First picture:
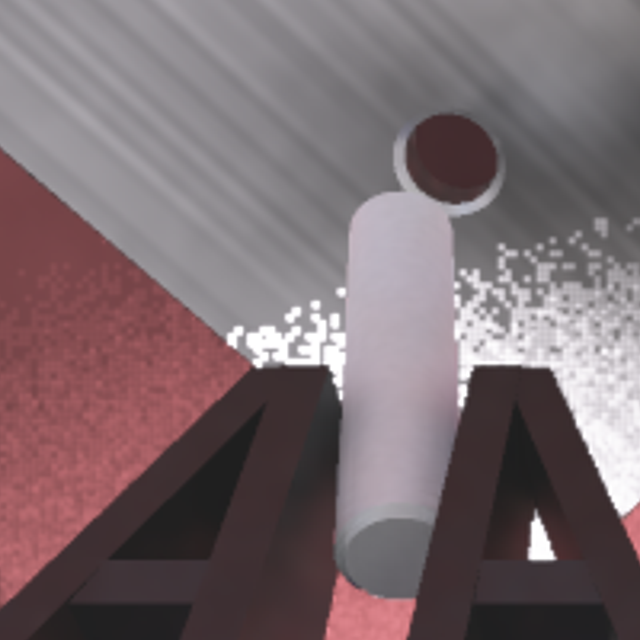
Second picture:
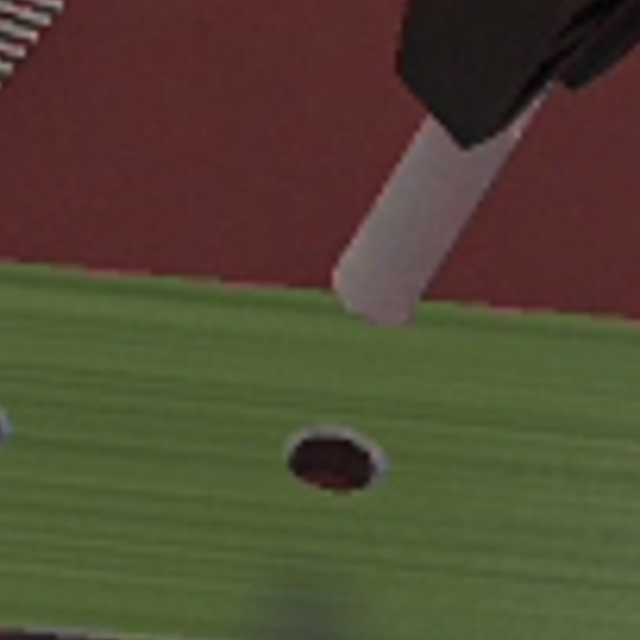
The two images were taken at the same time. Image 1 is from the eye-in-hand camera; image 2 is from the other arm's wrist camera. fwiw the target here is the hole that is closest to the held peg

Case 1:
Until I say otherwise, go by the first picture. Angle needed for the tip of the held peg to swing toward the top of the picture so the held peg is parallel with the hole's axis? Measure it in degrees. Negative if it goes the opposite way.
-12
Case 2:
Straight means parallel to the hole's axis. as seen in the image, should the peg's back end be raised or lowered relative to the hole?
it should be raised.
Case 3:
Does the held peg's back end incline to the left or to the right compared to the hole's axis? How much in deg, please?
11° right
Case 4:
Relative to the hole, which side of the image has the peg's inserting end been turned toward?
Left
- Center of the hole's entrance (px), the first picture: x=449, y=162
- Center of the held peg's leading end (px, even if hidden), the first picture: x=401, y=231
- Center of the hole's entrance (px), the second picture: x=333, y=457
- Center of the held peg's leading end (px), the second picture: x=367, y=298
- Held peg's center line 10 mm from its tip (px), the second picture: x=436, y=185
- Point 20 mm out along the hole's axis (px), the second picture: x=384, y=222
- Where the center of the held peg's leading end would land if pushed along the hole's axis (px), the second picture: x=333, y=457
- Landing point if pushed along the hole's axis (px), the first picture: x=449, y=161
